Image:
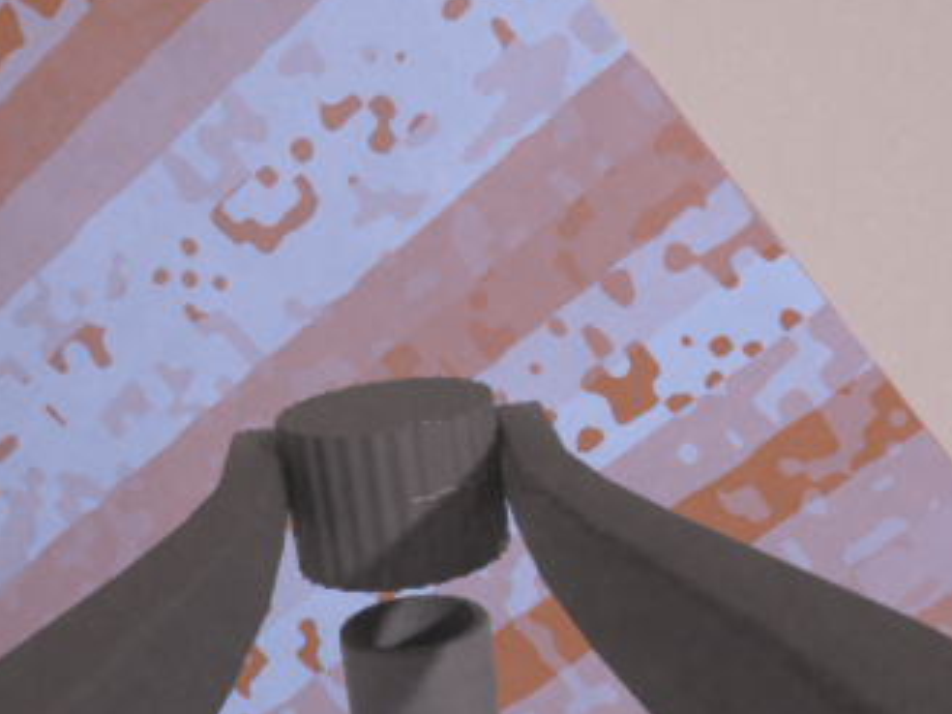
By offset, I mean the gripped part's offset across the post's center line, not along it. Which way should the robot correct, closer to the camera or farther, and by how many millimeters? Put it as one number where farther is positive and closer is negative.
-1.9 mm
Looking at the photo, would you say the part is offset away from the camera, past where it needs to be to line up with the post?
Yes
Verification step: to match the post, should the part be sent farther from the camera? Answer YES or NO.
NO
